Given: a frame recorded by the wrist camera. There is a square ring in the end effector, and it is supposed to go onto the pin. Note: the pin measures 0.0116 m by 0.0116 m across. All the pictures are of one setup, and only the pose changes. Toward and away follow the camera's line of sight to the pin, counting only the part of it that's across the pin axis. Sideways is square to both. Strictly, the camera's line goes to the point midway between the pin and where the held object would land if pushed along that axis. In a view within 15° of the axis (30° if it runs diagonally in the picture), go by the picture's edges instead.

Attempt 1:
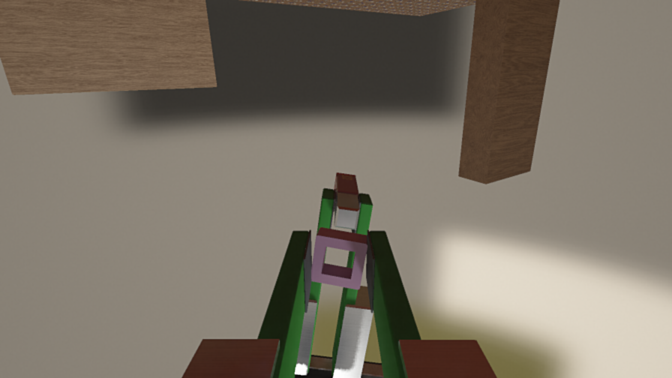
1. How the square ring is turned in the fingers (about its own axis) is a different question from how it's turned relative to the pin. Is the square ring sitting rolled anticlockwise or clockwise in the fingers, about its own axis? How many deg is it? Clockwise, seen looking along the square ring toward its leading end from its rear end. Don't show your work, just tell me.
8° clockwise
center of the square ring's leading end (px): [340, 252]
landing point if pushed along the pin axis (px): [340, 225]
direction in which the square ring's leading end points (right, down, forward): [0.11, -0.26, 0.96]

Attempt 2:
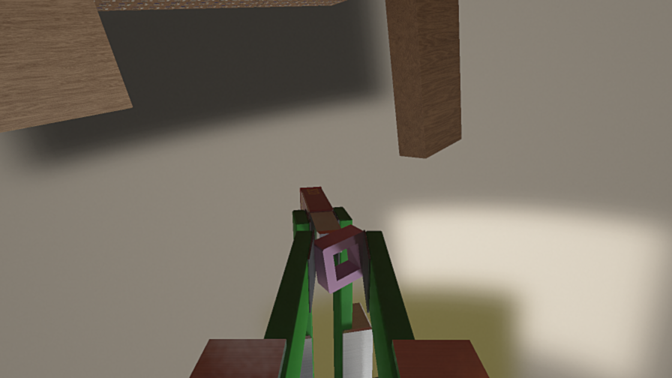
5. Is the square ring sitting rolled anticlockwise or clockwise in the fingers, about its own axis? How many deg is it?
8° anticlockwise
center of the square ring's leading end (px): [334, 253]
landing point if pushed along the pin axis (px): [330, 242]
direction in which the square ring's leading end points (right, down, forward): [-0.56, -0.24, 0.79]

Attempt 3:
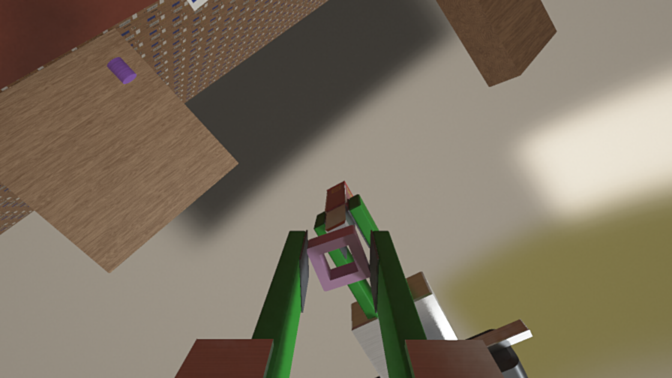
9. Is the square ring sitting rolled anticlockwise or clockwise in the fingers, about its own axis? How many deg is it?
20° anticlockwise
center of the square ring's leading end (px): [339, 252]
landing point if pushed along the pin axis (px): [339, 232]
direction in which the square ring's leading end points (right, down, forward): [0.01, -0.28, 0.96]

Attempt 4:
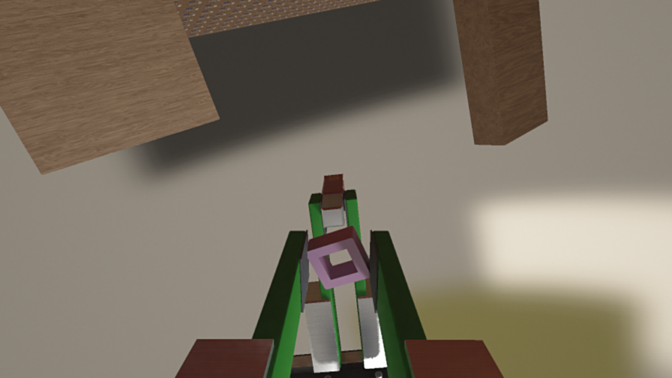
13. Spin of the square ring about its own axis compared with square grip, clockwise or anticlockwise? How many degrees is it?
23° anticlockwise
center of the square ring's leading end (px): [339, 251]
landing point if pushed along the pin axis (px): [339, 217]
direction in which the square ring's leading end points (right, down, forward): [0.08, -0.45, 0.89]

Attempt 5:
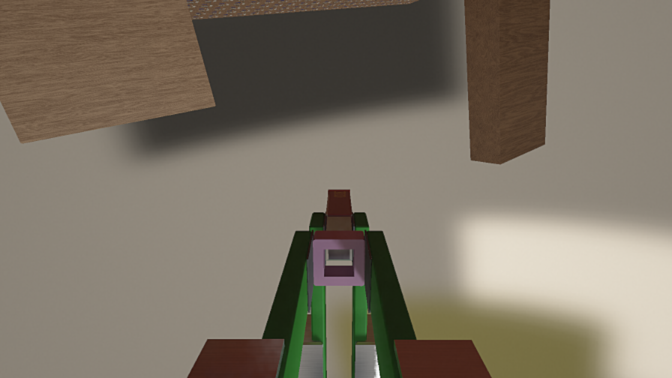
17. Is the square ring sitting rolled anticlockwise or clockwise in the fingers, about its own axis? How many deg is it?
0°
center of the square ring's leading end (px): [339, 252]
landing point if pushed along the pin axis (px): [339, 249]
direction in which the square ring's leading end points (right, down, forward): [0.01, -0.28, 0.96]

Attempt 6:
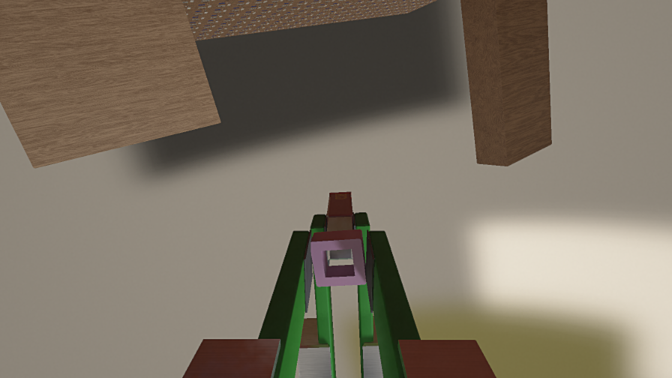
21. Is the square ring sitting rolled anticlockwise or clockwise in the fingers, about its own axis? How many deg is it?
7° anticlockwise
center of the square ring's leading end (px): [340, 252]
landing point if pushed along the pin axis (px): [340, 249]
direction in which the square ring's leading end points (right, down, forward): [0.11, -0.31, 0.94]

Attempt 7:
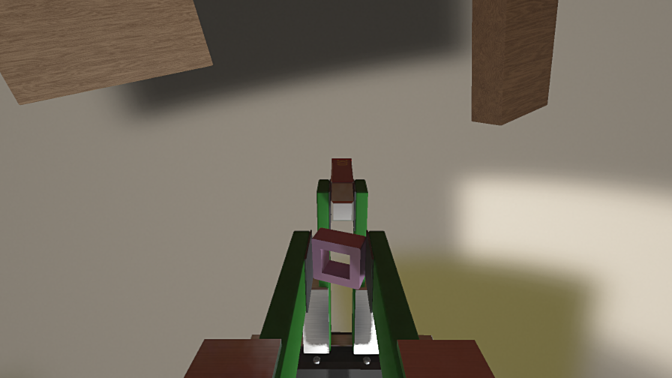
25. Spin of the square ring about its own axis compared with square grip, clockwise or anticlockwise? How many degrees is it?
1° anticlockwise
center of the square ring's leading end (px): [342, 251]
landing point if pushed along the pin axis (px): [342, 214]
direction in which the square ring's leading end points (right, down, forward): [0.35, -0.42, 0.84]

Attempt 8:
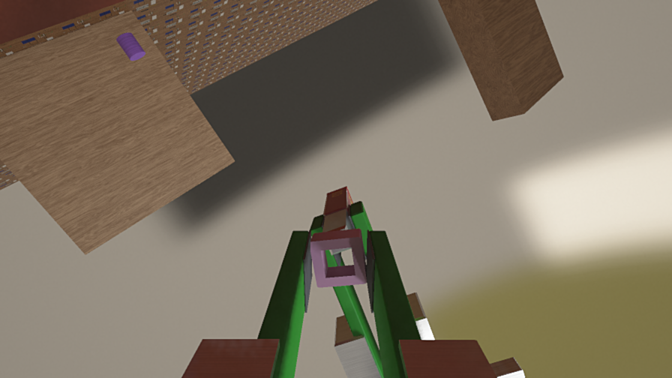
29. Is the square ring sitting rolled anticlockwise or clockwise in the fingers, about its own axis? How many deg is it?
9° anticlockwise
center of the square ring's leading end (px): [340, 252]
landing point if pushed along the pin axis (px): [340, 244]
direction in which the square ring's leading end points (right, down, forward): [0.10, -0.27, 0.96]
